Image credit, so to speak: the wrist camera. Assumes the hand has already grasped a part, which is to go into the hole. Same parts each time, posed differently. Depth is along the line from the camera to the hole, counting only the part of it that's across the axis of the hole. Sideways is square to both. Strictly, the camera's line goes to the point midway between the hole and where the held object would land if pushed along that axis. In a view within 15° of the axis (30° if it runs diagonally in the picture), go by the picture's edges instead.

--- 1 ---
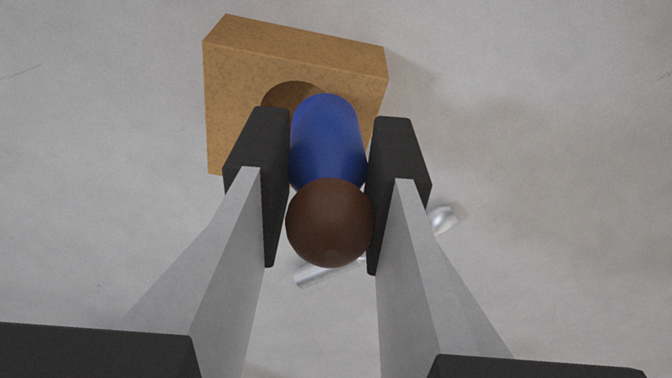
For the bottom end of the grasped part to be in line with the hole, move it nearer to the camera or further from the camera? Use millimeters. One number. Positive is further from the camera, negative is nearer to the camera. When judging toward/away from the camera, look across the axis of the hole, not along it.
2
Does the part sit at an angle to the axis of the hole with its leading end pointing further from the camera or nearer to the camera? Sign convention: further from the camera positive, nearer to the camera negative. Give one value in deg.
7.6
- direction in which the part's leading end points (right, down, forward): [-0.04, -0.56, 0.83]

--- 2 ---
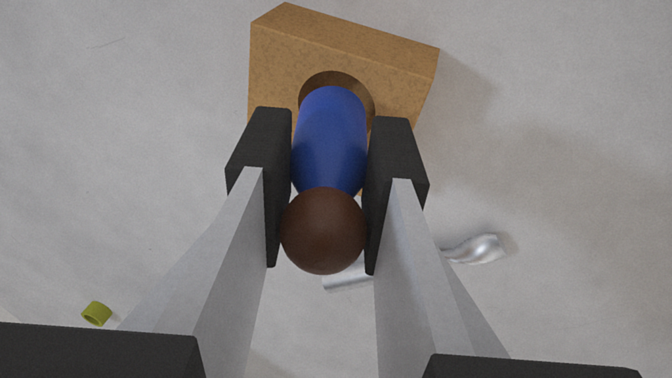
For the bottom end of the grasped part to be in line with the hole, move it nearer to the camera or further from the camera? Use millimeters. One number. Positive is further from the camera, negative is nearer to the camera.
0
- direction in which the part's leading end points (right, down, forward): [0.04, -0.65, 0.76]

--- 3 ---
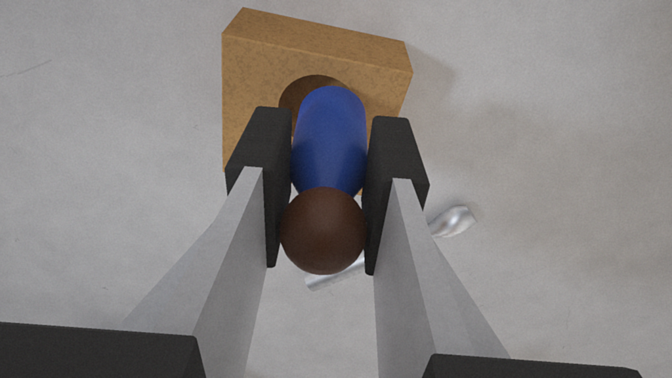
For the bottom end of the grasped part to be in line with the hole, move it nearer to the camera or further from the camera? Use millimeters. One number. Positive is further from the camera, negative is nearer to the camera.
1
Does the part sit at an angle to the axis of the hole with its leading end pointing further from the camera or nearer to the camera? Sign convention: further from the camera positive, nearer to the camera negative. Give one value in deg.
0.0
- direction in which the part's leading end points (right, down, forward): [0.04, -0.65, 0.76]

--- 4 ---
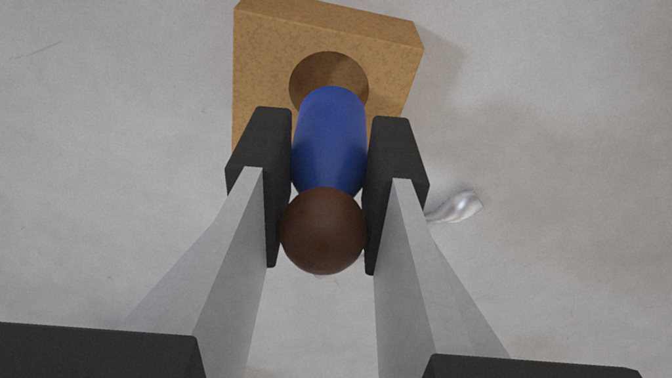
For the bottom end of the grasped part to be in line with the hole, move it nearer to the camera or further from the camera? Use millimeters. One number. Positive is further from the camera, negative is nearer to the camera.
-4
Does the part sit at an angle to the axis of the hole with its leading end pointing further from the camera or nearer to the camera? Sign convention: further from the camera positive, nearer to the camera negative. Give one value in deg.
-0.1
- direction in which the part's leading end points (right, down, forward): [0.04, -0.65, 0.76]

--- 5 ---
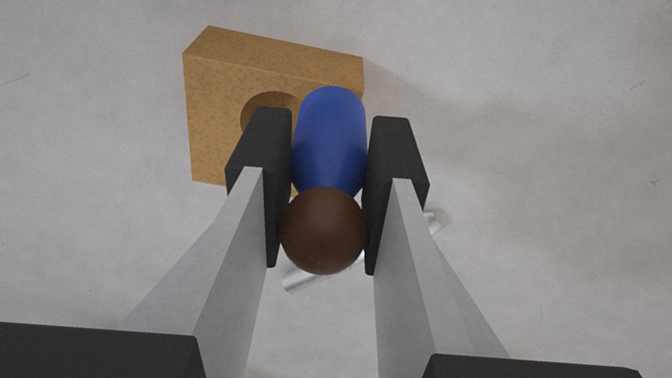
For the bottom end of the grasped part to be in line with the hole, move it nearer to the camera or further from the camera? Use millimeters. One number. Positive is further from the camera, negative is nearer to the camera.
10
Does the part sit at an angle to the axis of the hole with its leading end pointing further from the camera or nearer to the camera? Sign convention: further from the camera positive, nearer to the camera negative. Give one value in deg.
0.0
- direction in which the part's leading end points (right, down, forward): [0.04, -0.65, 0.76]

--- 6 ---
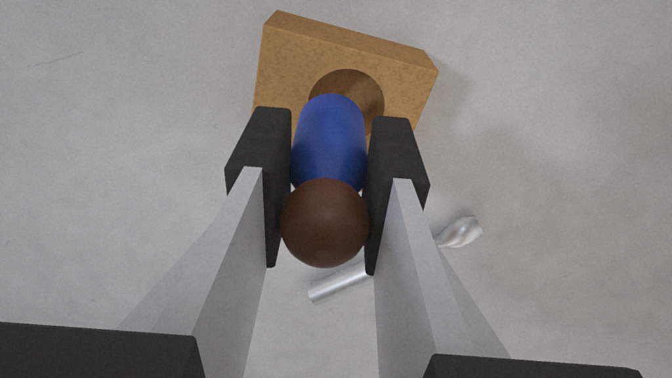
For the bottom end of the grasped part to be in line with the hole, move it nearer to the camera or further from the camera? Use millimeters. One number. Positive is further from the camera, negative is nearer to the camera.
-2
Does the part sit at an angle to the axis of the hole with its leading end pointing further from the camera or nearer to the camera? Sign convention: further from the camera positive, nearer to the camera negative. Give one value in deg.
0.0
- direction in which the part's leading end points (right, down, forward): [0.03, -0.56, 0.83]

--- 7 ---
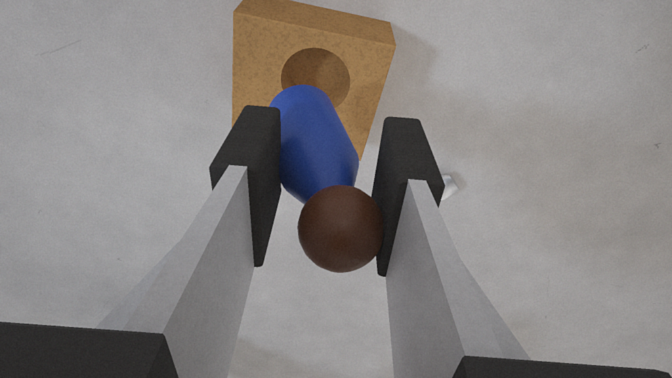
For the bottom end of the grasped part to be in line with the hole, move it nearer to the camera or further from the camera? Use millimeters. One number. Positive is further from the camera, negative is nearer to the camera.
1
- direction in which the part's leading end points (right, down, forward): [-0.25, -0.64, 0.72]

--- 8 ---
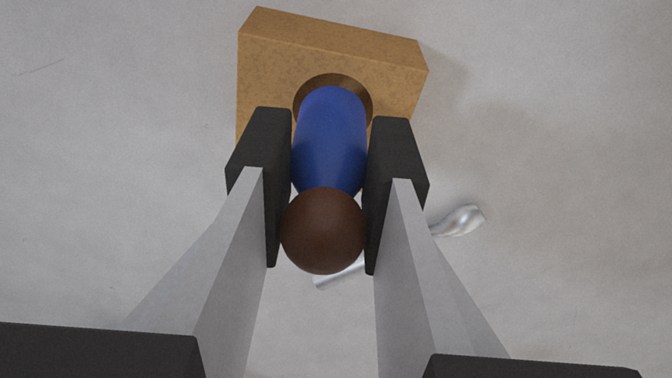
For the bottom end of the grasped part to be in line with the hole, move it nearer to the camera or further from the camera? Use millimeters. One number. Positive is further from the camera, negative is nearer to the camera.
0
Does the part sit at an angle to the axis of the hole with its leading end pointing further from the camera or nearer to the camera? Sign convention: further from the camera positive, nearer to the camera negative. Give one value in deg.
0.0
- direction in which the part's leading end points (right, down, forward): [0.04, -0.65, 0.76]
